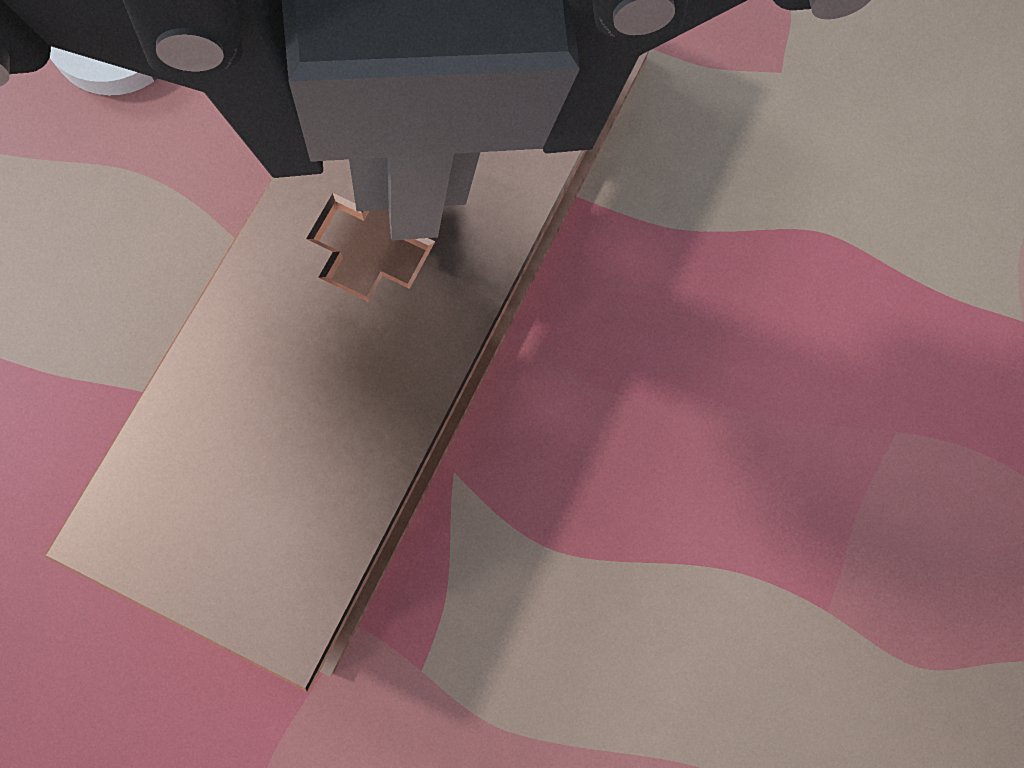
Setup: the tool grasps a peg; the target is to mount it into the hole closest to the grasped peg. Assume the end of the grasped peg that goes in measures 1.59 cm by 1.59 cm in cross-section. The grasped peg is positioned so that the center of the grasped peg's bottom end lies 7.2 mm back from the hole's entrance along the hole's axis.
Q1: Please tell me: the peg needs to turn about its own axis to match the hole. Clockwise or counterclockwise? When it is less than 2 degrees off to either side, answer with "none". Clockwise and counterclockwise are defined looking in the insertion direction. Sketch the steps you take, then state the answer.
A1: Across its tip, its midline runs from (357, 189) to (460, 183)
Matched to the hole, that would run from (363, 161) to (455, 210)
So it's rolled about 33° counterclockwise
Answer: clockwise

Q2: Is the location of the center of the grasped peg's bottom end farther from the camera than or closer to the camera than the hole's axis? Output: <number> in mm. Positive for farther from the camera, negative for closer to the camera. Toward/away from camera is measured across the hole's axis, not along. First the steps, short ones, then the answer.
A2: Tip at (409, 186), hole at (370, 240)
Gap along the axis ≈ 7.2 mm
Pushed straight in, it lands at (412, 206)
Its miss has a component of 24.2 px farther from the camera
Scale that way ≈ 6.11 px/mm
Offset = 24.2 / 6.11 = 4.0 mm
Answer: 4.0

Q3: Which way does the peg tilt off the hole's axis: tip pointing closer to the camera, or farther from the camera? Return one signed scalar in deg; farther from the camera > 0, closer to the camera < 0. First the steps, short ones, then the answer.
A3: If it were straight, the peg would be seen about 26° from end-on
It's seen about 18° from end-on
Its back end leans 26 - 18 = 8° closer to the camera, so its tip points farther from the camera
Answer: 8
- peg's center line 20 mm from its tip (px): (412, 135)
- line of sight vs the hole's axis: 23 degrees
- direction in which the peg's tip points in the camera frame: [-0.13, 0.09, 0.99]
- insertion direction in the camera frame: [-0.04, 0.22, 0.97]
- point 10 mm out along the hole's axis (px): (362, 213)
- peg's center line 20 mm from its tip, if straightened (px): (398, 115)
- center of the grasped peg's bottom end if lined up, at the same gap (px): (365, 221)
